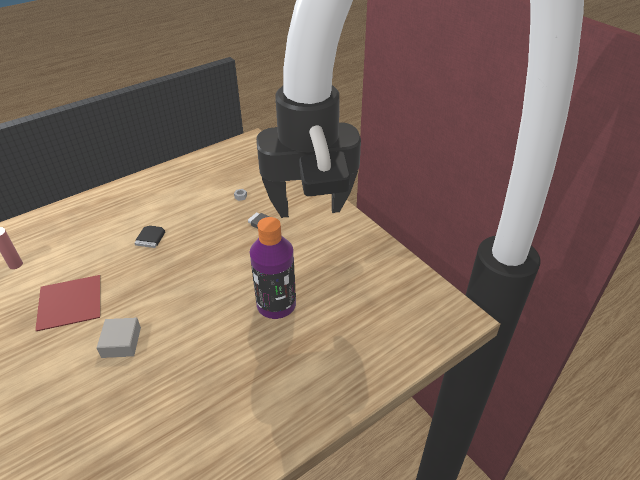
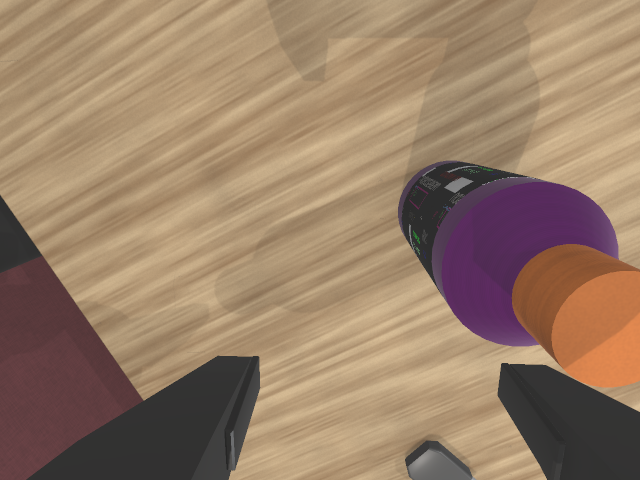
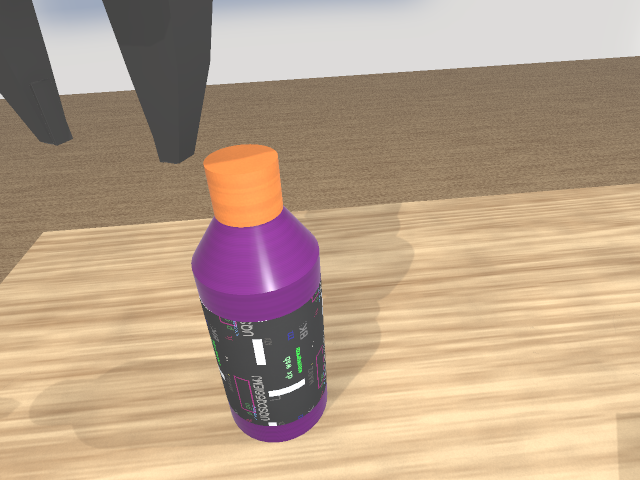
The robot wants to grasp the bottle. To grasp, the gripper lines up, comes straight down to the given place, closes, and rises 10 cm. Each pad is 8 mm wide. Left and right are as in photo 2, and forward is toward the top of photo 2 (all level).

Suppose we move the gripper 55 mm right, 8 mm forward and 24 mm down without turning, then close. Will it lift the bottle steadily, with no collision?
Yes

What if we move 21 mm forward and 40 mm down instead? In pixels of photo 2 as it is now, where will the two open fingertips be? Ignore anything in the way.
[280, 239] and [457, 242]

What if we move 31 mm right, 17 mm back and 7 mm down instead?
[388, 422] and [607, 429]
